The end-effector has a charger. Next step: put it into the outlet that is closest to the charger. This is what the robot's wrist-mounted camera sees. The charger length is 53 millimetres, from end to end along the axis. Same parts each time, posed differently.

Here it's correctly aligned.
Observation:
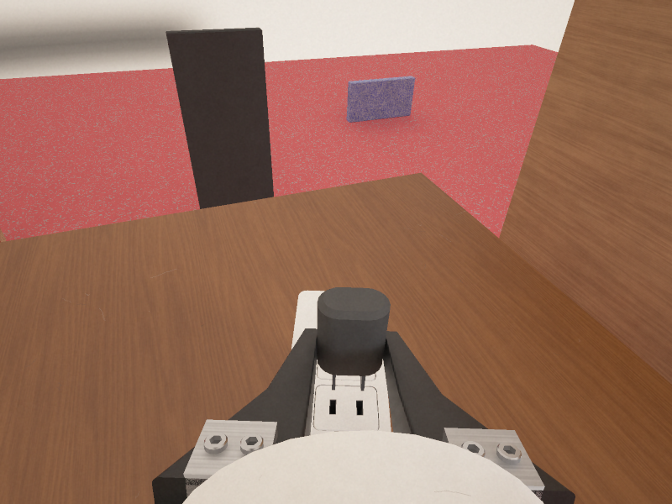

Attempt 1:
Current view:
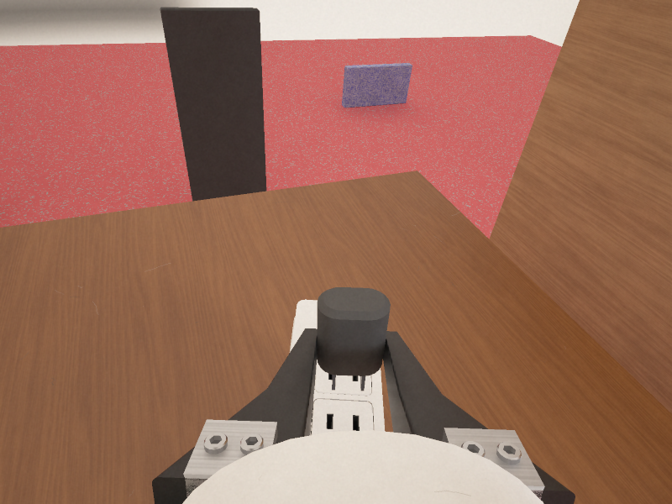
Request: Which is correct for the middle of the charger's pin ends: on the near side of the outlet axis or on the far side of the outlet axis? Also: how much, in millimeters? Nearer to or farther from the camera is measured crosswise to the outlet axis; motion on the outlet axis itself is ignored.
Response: Far side, 2.2 mm

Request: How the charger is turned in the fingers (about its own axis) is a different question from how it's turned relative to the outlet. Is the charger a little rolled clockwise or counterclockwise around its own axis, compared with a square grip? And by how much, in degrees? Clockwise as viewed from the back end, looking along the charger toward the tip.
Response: 0.0°

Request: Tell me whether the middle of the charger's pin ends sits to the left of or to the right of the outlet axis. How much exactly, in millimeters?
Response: Left, 0.4 mm

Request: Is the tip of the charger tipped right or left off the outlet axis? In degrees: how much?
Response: Right, 2.8°

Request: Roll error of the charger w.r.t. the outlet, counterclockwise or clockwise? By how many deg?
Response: 0.0°
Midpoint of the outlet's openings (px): (342, 422)
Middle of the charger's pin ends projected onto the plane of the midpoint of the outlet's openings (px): (342, 417)
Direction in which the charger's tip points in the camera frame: [-0.03, 0.80, 0.60]
